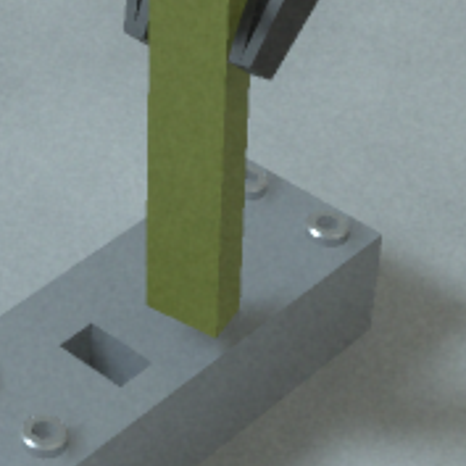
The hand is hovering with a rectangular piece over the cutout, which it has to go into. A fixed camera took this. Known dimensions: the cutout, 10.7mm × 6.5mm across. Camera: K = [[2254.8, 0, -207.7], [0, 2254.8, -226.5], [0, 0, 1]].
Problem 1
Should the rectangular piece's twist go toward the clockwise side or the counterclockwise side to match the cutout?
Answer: clockwise
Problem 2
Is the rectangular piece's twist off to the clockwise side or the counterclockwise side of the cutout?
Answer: counterclockwise
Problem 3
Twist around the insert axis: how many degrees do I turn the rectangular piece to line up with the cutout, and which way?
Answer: 10°, clockwise
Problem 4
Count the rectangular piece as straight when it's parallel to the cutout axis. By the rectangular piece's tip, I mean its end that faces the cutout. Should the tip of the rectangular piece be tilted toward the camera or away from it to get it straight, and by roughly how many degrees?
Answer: Toward the camera, 5°
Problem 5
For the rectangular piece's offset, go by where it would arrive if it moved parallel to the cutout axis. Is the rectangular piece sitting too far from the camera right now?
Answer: Yes
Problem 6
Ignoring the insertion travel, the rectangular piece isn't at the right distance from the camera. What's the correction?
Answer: Bring it closer to the camera.
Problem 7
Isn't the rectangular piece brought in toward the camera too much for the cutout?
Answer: No
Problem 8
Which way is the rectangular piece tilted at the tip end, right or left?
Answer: Right
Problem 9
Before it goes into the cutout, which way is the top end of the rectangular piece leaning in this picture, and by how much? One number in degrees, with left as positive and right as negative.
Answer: 2°
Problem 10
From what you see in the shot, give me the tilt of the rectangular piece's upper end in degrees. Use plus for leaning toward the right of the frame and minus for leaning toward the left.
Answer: -2°
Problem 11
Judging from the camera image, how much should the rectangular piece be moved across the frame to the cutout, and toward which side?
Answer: 10.8 mm toward the left
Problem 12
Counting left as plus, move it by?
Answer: 10.8 mm
